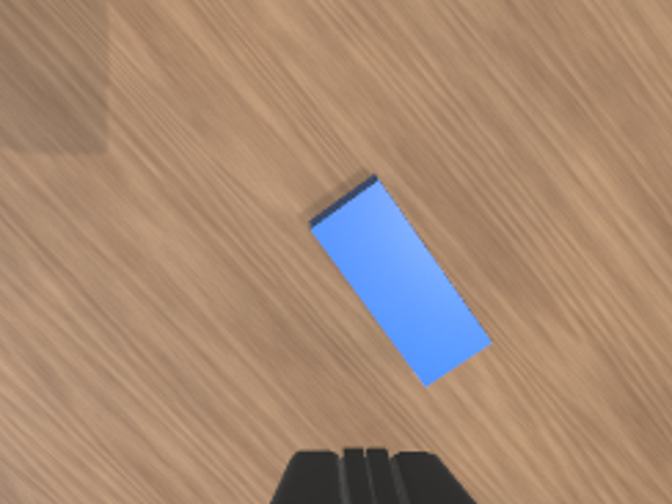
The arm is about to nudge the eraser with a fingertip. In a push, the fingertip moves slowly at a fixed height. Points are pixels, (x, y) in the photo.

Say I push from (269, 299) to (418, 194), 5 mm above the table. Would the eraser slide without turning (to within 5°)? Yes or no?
No

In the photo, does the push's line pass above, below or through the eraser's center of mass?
Above it

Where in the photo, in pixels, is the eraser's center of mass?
(400, 281)

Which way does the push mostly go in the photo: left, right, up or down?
right
